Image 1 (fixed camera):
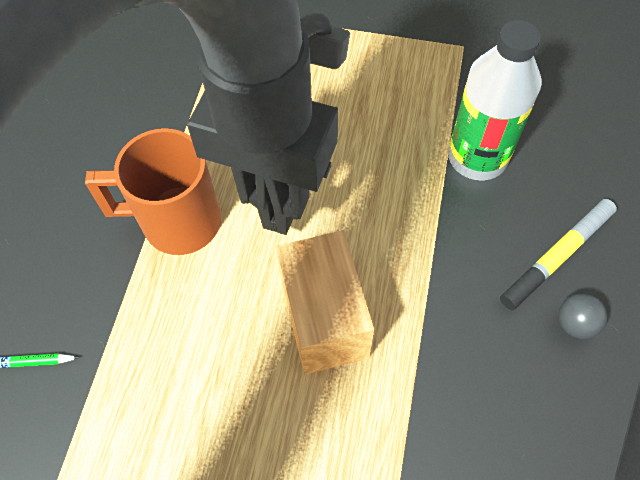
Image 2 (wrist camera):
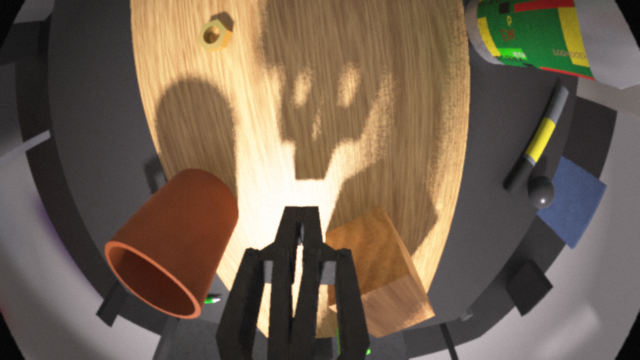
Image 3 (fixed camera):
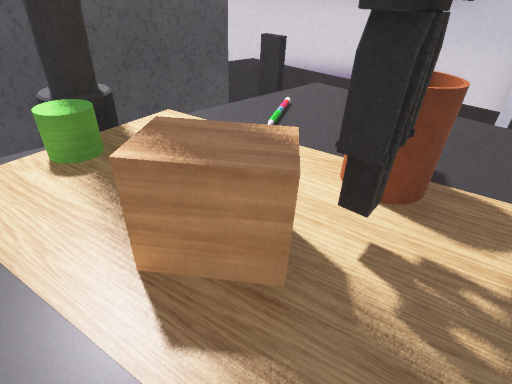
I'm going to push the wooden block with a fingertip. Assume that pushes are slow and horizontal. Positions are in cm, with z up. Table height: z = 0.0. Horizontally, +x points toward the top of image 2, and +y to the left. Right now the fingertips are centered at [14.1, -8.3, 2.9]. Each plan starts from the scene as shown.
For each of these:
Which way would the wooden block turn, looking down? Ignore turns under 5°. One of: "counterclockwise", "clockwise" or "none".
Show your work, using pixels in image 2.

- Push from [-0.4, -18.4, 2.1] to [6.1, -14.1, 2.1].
Center of mass: [381, 277]
Path: [394, 304] to [368, 276]
Looking along the push, its line passes 1.5 cm left of the center of mass.
Pushing on the left turns it clockwise.
Answer: clockwise

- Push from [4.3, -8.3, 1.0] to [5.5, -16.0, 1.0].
Center of mass: [381, 277]
Path: [308, 281] to [383, 271]
Looking along the push, its line passes 2.7 cm right of the center of mass.
Pushing on the right turns it counterclockwise.
Answer: counterclockwise

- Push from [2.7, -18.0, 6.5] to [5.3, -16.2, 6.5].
Center of mass: [381, 277]
Path: [408, 326] to [398, 317]
Looking along the push, its line passes 0.1 cm left of the center of mass.
That leaves almost no lever to turn it.
Answer: none
